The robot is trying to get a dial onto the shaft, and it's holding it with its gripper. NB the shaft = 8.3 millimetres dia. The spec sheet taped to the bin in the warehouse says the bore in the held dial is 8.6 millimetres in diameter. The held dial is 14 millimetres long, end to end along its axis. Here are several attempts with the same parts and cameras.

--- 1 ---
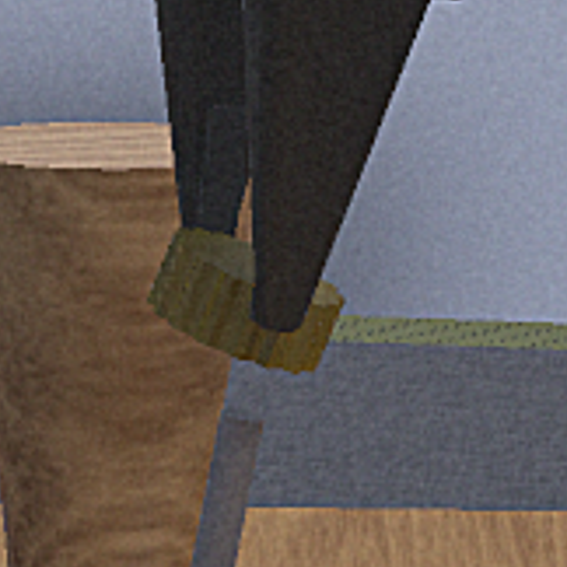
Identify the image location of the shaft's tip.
(242, 413)

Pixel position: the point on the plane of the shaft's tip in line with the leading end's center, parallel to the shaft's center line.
(217, 410)

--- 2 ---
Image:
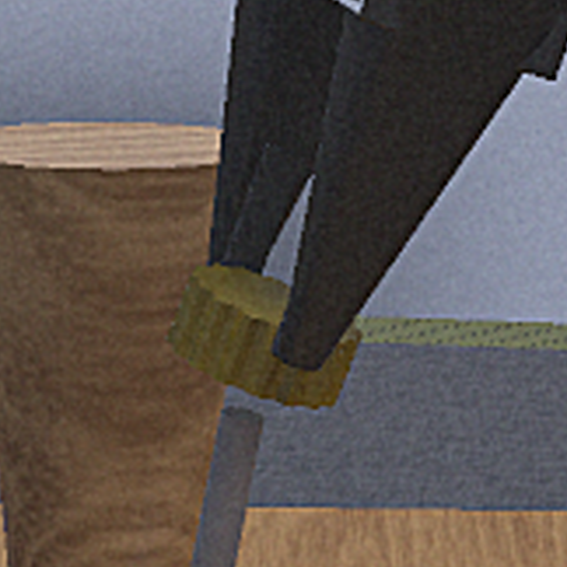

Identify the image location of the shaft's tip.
(242, 413)

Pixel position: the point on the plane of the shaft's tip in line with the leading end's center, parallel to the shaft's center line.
(244, 407)
